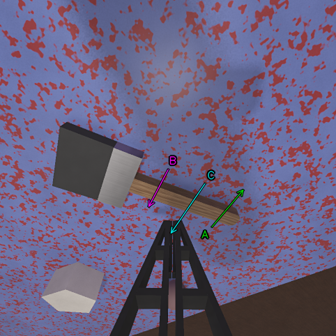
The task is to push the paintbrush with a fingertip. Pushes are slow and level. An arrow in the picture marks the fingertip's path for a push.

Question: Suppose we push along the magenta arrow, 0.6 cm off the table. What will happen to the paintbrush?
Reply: It slides, and turns clockwise by about 25° (seen from above).
